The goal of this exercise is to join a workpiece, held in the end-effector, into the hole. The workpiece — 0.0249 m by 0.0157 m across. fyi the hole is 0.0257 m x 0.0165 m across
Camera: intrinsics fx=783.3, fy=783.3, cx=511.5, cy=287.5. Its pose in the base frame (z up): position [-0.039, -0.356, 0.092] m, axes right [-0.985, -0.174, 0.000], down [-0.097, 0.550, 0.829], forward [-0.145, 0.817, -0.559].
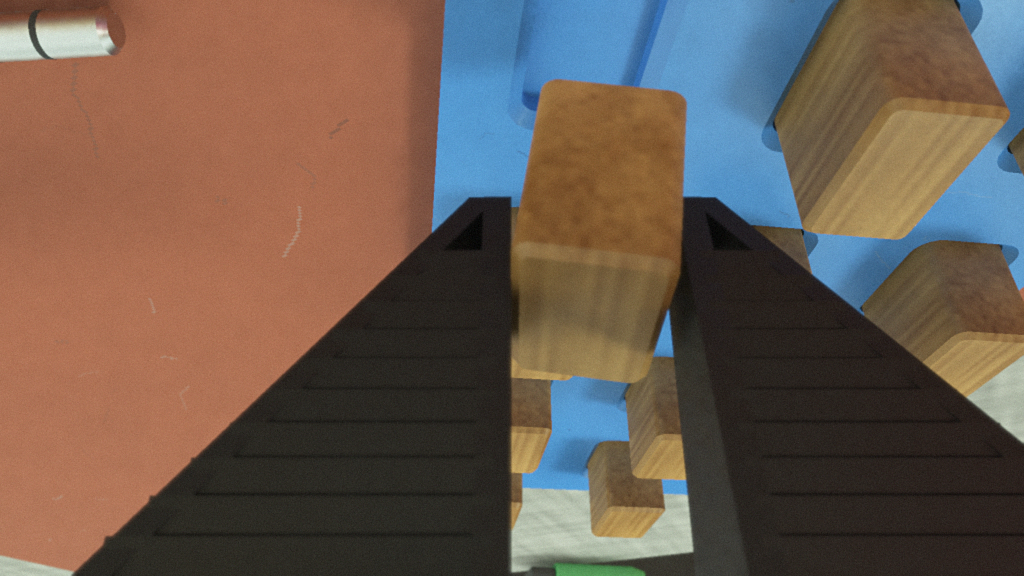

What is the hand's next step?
Swing the workpiece's tail end 9° right, pivoting on its leading end. Turn it 7° clockwise, as seen from its tail end. Move the workpiece 1.1 mm to the far side. Then push it straight in.

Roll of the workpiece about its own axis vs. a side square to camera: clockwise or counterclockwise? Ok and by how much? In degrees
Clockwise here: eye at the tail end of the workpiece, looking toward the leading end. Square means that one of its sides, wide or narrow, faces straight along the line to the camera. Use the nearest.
clockwise, 1°

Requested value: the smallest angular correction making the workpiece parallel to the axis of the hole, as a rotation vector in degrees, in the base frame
[3, -8, 0]

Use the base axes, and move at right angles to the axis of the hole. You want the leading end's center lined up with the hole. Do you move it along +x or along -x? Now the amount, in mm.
0.0 mm

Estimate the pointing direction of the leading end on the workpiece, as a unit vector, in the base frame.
[-0.14, -0.05, -0.99]

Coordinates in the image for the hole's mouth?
(592, 54)

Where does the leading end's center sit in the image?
(604, 157)

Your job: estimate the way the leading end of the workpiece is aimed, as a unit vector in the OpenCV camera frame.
[0.15, -0.83, 0.53]

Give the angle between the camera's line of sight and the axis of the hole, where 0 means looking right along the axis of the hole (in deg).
40°

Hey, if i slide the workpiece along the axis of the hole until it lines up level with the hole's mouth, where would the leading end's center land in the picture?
(594, 48)

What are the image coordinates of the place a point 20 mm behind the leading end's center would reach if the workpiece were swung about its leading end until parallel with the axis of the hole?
(617, 298)

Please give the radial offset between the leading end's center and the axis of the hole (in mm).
1.1 mm
